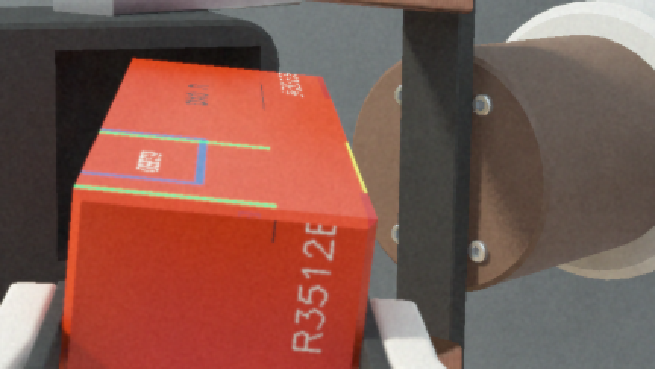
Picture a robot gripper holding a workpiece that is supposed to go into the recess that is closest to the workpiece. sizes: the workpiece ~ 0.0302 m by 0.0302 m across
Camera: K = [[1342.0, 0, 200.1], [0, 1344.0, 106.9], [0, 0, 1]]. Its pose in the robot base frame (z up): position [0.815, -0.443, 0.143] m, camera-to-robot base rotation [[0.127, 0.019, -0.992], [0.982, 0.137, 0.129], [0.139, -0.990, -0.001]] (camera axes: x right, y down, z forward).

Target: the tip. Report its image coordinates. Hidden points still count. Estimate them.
(218, 158)

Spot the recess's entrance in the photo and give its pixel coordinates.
(160, 152)

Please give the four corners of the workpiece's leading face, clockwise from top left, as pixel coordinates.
(138, 63), (315, 81), (296, 251), (123, 234)

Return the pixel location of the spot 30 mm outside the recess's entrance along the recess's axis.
(208, 187)

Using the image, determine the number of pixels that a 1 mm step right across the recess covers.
5.8

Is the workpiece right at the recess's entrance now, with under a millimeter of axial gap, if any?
No

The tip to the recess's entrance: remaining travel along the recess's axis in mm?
10 mm

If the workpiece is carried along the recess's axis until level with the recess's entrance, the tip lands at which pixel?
(202, 148)

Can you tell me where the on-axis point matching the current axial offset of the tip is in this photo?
(174, 162)

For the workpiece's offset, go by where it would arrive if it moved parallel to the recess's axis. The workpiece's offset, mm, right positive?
7 mm

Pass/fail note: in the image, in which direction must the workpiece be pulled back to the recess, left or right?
Left

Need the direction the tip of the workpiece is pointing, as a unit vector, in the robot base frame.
[-0.97, 0.12, 0.19]

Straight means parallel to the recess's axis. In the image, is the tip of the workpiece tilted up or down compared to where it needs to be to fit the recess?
up

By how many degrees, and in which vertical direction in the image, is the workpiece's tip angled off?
3° up

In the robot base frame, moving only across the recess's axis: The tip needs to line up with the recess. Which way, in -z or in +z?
-z

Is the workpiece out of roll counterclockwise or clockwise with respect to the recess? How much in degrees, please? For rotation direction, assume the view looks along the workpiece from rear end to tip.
Clockwise, 5 degrees

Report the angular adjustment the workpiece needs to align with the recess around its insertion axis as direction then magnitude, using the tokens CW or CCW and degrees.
CCW 5

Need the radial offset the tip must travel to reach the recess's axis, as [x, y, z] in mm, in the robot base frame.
[1.0, -7.1, -1.5]

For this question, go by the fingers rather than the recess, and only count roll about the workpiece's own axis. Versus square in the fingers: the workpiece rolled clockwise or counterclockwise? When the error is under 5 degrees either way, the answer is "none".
none

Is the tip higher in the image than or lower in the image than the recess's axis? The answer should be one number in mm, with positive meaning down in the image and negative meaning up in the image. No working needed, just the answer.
0
